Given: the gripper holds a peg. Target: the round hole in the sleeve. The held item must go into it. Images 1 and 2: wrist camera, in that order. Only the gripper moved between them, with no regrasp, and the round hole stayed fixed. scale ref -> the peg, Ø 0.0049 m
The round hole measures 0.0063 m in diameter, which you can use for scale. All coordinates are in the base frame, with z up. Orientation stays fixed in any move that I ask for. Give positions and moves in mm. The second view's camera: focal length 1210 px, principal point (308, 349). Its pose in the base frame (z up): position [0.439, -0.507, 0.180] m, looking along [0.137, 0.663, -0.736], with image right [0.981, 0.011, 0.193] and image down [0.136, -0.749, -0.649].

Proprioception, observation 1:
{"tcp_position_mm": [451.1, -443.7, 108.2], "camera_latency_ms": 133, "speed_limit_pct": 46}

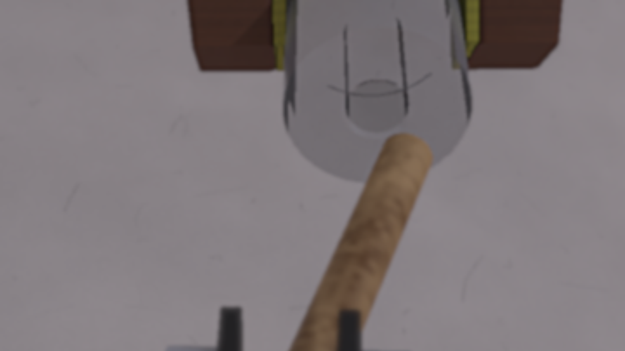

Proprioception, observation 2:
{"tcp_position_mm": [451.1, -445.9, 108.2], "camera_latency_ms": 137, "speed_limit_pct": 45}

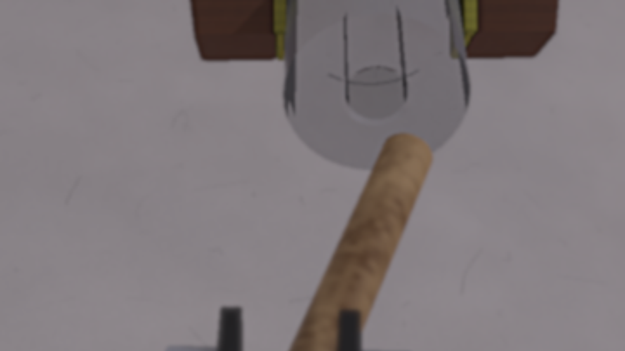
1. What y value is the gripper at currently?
-445.9
